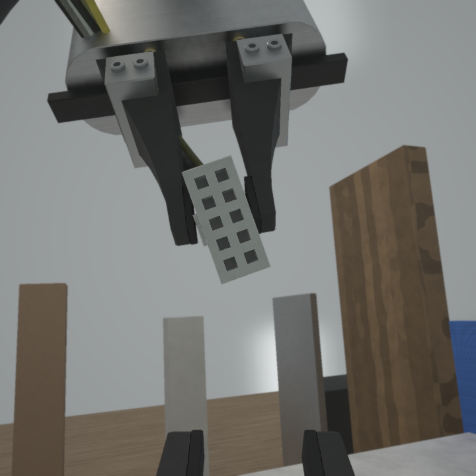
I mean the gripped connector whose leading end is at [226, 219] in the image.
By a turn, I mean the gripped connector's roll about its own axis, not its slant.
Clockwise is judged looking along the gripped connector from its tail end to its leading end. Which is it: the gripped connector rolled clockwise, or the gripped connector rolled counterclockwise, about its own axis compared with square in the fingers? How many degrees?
clockwise, 11°

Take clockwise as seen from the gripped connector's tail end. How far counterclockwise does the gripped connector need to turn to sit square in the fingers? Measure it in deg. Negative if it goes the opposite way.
11

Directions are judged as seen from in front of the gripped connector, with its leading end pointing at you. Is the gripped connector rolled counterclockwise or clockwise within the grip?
counterclockwise

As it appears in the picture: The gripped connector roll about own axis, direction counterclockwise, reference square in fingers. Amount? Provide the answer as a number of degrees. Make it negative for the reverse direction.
11
